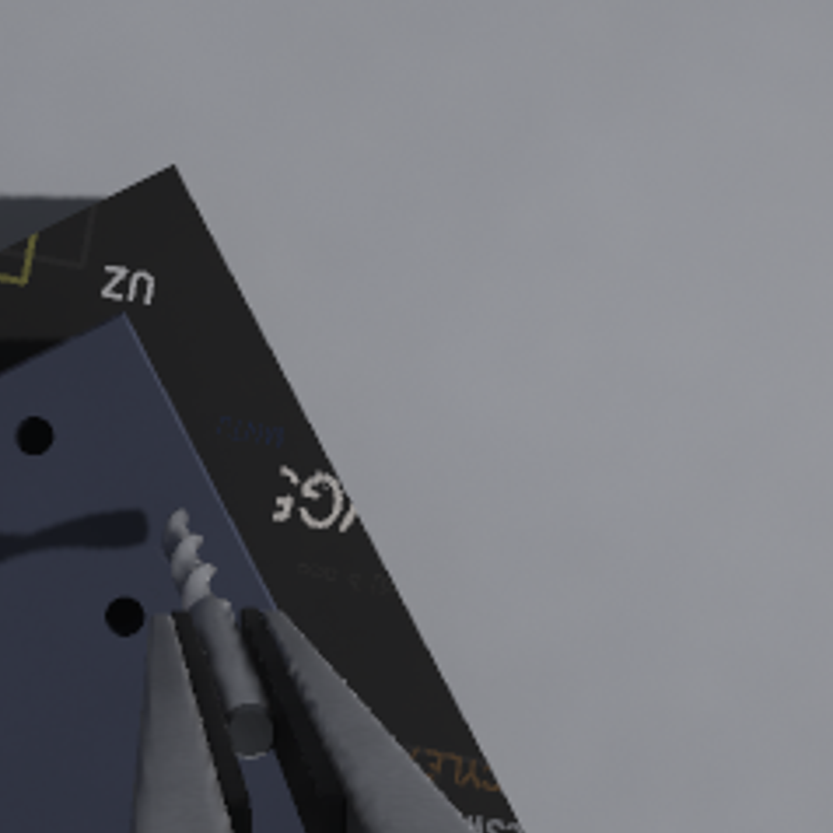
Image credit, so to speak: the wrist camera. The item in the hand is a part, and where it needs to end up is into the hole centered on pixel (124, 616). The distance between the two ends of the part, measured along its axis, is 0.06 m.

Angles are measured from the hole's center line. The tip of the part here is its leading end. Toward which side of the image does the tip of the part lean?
Left
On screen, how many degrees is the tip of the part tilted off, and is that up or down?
14°, up
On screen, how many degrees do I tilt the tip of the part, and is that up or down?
14°, down
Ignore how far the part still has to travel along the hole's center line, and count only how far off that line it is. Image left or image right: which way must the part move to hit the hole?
Image left
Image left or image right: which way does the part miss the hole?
Image right
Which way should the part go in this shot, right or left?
It should go left.
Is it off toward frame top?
Yes
